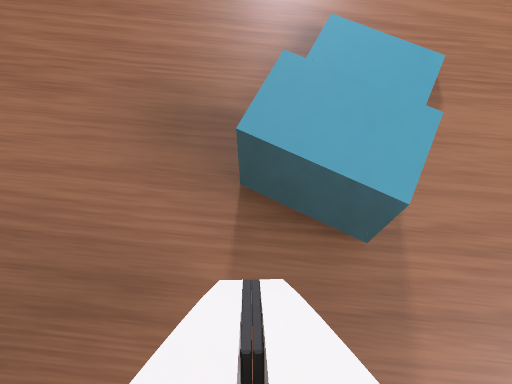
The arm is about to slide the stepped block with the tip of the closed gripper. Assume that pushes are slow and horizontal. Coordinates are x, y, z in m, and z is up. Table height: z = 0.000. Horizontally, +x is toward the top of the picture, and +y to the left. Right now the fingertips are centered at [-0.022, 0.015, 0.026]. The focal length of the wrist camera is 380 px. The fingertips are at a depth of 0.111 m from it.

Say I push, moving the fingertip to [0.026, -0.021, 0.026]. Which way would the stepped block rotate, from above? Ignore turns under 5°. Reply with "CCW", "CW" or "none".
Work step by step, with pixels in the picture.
The push goes from [251, 306] to [357, 160].
In the picture, it goes mostly up.
The center of mass is at [338, 132]. Projected to the push's height, it's at [344, 118].
The push's line passes right of the center of mass.
Pushing up, right of the center of mass, turns it counterclockwise.
Answer: CCW

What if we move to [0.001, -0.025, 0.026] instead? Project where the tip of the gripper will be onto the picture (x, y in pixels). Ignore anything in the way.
[377, 230]
